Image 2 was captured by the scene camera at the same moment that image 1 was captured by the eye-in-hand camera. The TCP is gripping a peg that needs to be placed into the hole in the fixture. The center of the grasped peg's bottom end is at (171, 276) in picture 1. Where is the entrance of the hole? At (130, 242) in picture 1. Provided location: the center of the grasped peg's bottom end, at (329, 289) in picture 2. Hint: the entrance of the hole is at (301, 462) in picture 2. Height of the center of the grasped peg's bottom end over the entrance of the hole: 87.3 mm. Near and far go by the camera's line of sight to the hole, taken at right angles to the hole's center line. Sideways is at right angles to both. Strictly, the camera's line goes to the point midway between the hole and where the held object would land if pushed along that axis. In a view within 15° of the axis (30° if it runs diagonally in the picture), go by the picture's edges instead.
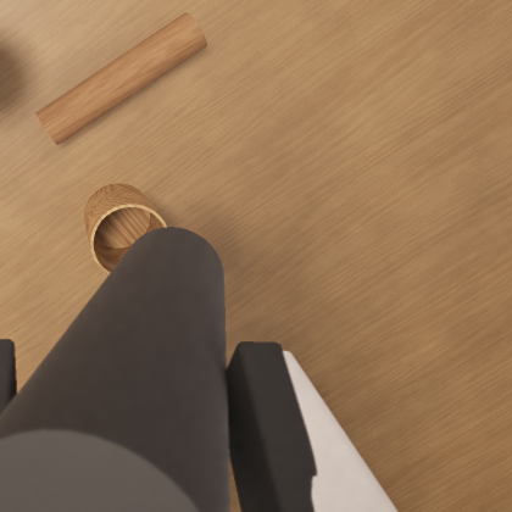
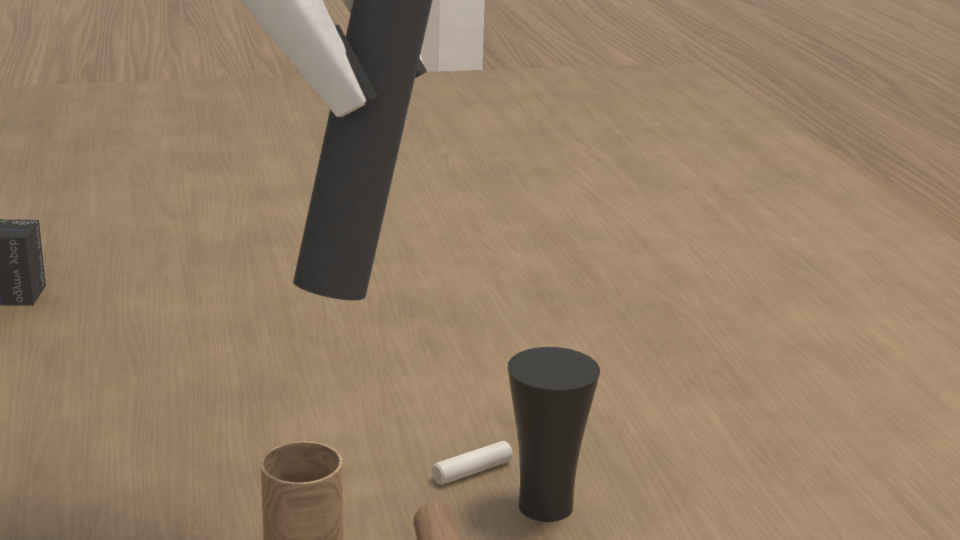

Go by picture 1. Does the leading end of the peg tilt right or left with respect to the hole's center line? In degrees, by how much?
Right, 11°
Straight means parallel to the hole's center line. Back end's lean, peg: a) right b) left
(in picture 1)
b
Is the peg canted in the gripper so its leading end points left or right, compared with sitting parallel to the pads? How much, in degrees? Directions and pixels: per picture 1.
Right, 16°
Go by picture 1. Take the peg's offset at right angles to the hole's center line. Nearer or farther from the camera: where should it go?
farther
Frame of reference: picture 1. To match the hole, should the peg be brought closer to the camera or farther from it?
Farther
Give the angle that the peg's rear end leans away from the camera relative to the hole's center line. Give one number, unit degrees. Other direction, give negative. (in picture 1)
-13
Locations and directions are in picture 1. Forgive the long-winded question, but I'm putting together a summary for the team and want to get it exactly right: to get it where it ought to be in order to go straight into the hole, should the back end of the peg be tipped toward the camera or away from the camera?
Away
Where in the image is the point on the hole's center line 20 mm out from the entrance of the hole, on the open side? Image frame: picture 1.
(136, 256)
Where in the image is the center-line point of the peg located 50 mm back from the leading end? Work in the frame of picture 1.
(154, 329)
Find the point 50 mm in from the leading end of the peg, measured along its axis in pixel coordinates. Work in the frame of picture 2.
(355, 171)
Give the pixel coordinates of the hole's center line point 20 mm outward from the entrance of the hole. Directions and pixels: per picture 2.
(300, 422)
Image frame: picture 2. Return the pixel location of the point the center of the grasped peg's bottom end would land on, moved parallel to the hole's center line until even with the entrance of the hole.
(332, 470)
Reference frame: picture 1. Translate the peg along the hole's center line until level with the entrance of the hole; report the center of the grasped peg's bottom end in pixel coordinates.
(131, 209)
